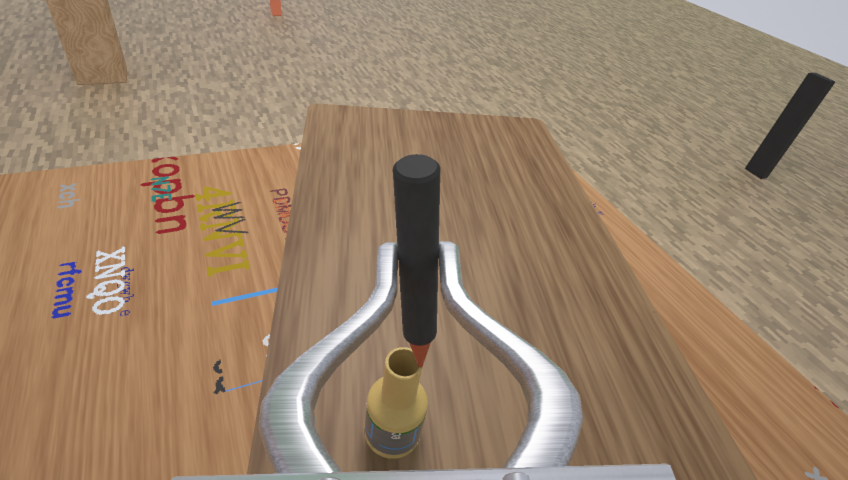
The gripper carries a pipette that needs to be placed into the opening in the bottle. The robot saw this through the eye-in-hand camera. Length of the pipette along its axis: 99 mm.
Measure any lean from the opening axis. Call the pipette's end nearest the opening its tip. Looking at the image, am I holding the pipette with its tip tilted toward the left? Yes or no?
No

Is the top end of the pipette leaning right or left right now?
Left

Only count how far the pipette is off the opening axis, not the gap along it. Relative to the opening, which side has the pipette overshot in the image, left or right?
Right

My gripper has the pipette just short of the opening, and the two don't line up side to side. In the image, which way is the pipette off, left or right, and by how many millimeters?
Right, 6.8 mm

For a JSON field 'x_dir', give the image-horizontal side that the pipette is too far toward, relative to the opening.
right

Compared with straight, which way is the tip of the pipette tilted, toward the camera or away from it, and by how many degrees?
Away from the camera, 4.0°
